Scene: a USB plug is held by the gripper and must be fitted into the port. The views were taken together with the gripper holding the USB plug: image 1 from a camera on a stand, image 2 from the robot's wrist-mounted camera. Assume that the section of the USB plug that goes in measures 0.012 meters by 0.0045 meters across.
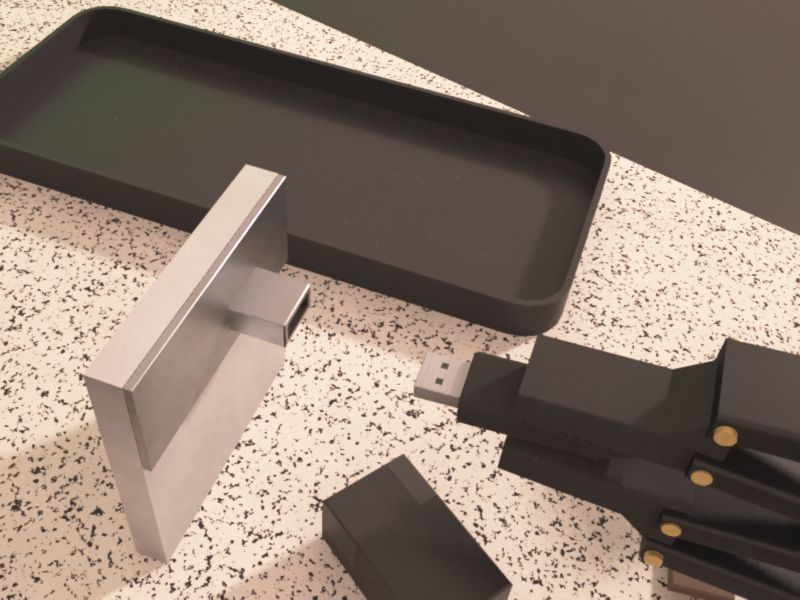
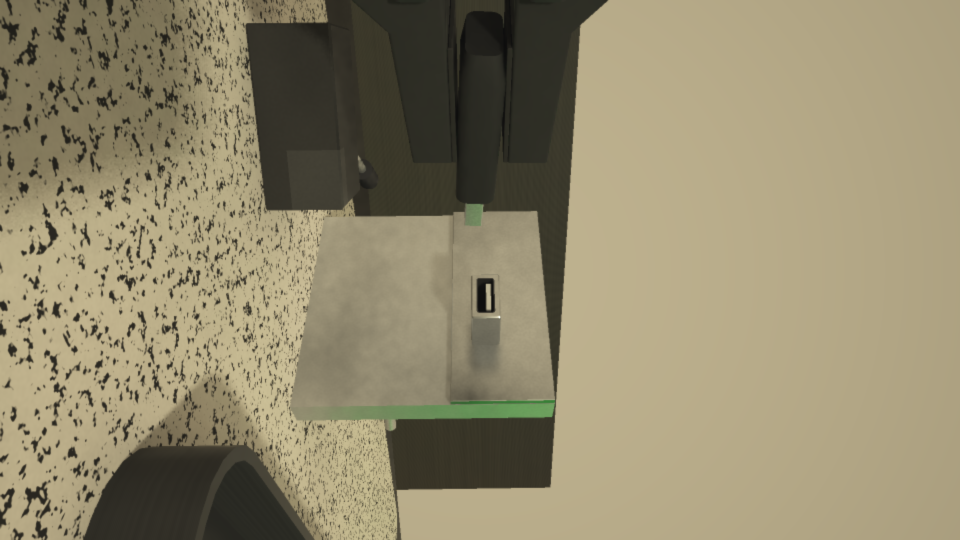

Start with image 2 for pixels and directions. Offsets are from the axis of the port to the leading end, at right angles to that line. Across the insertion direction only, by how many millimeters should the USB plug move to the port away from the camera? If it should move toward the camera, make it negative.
-3.2 mm
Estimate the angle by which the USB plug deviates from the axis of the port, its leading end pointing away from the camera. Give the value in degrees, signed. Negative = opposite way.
+2
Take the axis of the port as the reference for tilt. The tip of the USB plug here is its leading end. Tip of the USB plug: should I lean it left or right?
Right.
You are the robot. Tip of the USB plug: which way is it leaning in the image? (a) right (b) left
b
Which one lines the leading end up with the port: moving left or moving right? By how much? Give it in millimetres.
Right, 3.5 mm
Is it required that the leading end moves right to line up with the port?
Yes
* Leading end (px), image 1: (419, 373)
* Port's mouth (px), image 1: (298, 315)
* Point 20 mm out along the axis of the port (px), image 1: (370, 338)
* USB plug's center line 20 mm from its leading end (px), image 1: (497, 393)
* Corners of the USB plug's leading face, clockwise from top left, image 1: (426, 350), (425, 362), (412, 397), (413, 385)
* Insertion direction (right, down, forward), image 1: [-0.94, -0.29, 0.18]
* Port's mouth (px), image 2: (485, 295)
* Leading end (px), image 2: (473, 209)
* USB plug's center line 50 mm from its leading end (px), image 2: (483, 45)
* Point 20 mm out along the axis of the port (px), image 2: (486, 253)
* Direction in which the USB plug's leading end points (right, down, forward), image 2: [-0.05, 0.59, 0.81]
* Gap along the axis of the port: 34.7 mm
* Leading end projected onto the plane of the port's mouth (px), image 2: (474, 286)
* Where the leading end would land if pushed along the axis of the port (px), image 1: (293, 332)
